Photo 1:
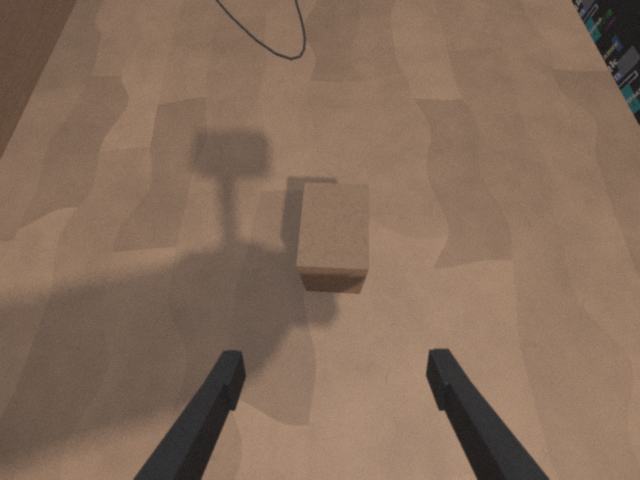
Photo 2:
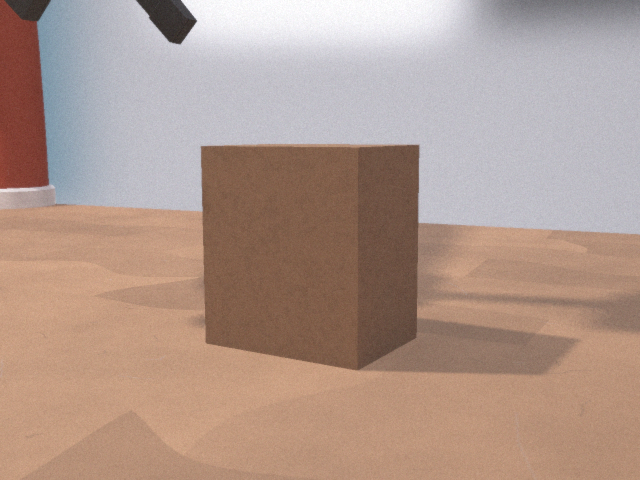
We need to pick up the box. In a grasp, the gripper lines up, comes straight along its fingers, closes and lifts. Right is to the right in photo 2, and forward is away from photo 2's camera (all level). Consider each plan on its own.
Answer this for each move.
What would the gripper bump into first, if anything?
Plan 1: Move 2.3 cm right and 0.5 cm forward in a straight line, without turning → Nothing
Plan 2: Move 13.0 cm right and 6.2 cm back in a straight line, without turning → Nothing
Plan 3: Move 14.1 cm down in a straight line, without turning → The table
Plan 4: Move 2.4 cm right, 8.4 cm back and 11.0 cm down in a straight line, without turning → The box
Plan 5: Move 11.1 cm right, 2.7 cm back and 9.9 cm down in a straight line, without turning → The box
